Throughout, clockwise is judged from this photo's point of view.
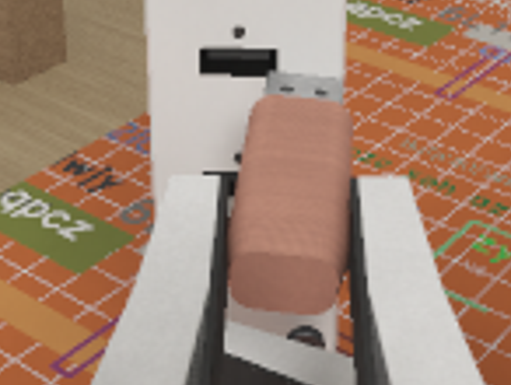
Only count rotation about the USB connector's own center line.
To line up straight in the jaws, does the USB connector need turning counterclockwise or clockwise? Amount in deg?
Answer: counterclockwise, 5°

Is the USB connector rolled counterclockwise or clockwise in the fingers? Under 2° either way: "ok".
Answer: clockwise
